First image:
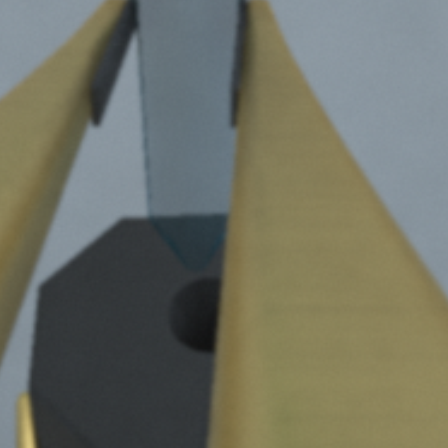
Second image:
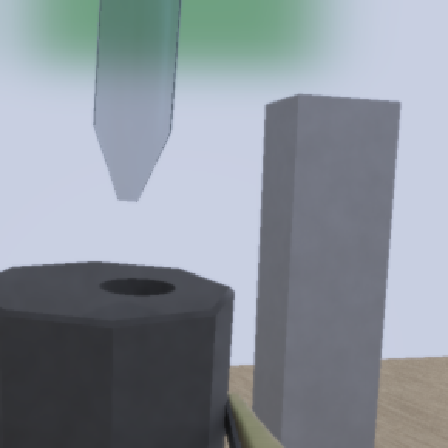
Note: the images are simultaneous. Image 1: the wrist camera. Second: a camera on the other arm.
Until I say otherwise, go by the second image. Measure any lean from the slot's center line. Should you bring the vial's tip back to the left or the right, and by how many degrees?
The right, 3°

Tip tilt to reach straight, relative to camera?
6° away from the camera.

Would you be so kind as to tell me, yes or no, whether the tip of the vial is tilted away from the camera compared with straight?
No

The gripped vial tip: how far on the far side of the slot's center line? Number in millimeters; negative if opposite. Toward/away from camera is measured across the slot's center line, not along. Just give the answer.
0.2
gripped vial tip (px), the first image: (195, 263)
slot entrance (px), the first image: (211, 314)
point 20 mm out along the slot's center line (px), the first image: (208, 245)
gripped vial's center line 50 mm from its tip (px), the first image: (187, 16)
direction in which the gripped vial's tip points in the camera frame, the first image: [-0.01, 0.82, 0.58]
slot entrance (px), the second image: (137, 286)
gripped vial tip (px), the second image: (127, 201)
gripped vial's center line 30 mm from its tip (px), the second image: (139, 25)
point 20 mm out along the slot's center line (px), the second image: (140, 178)
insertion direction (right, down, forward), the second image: [-0.04, 0.94, 0.33]
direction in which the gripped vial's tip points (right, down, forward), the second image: [-0.08, 0.97, 0.22]
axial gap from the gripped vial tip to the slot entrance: 15.8 mm
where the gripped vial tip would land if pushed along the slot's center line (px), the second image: (126, 286)
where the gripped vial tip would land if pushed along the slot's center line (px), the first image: (198, 317)

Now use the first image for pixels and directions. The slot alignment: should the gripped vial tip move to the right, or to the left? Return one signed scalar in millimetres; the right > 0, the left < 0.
2.2

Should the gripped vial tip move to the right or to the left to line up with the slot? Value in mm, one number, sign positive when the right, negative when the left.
2.2
